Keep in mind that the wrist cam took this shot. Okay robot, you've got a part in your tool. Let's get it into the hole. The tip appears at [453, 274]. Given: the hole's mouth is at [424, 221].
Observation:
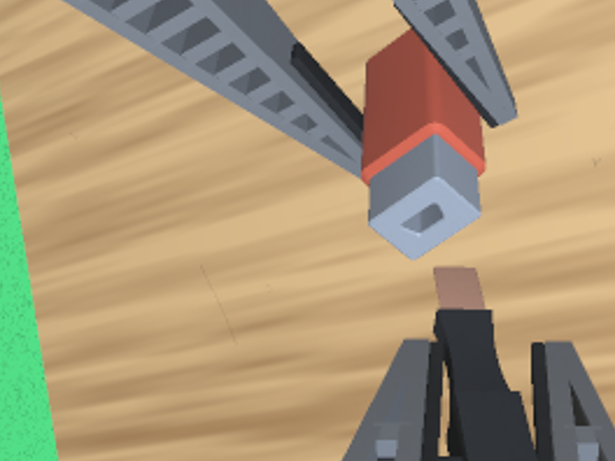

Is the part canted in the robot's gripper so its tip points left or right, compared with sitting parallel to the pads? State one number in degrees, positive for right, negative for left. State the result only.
-10.1
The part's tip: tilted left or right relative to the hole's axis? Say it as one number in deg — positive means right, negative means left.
-5.9
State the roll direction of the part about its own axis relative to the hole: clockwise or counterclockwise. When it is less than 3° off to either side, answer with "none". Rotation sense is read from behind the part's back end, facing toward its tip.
clockwise
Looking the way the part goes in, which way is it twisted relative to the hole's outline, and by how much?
Clockwise, 49.7°
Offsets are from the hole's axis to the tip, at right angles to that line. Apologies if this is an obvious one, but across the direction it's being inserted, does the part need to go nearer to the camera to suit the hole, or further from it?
nearer
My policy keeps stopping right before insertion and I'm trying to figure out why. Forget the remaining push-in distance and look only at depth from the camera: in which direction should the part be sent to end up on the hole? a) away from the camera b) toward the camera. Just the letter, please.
b
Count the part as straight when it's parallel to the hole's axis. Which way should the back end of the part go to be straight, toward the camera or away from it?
Away from the camera, by 5.1°.
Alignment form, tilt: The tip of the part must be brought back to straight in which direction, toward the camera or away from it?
The tip must be brought back 5.1° toward the camera.
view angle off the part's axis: 42.0°
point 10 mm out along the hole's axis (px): [426, 270]
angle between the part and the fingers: 11.4°
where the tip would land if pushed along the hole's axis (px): [450, 228]
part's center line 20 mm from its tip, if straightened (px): [460, 392]
